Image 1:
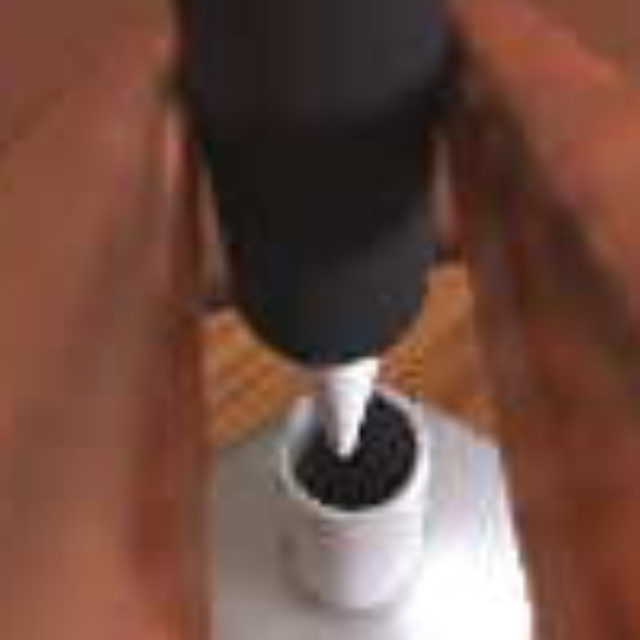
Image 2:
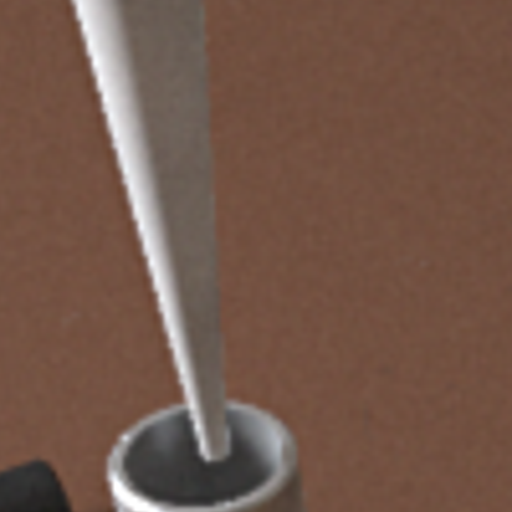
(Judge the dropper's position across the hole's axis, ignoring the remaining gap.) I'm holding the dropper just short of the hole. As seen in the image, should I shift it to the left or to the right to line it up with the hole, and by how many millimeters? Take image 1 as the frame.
To the right, 1 mm
